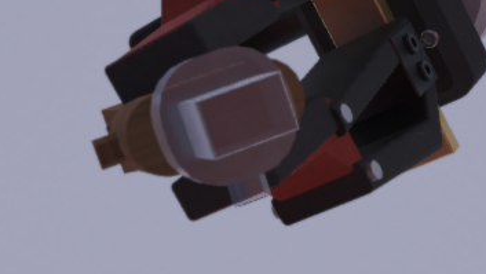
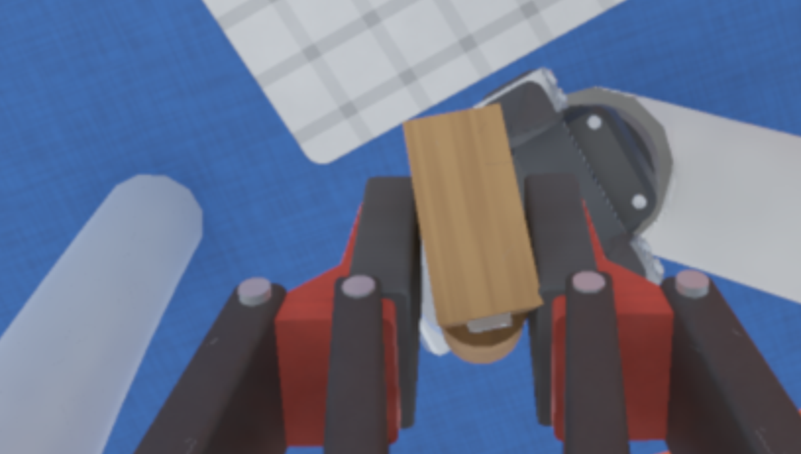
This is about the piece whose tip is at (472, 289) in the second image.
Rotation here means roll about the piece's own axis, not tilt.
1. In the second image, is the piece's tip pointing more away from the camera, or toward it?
Away
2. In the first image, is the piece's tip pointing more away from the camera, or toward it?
Toward
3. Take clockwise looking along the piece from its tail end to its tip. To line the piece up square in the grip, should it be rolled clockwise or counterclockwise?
Clockwise
